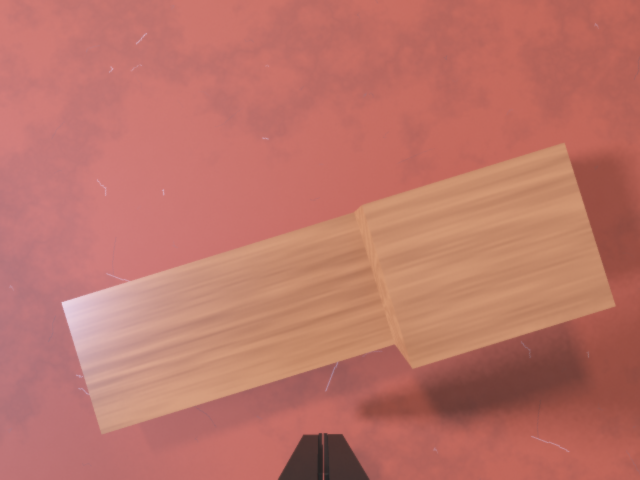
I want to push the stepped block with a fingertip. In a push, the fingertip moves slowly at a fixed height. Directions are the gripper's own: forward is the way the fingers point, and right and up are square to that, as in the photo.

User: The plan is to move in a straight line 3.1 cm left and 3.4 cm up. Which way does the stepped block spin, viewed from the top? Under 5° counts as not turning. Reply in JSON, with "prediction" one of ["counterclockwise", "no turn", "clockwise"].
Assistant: {"prediction": "clockwise"}

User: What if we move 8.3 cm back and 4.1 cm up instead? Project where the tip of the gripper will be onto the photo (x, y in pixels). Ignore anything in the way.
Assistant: (323, 461)
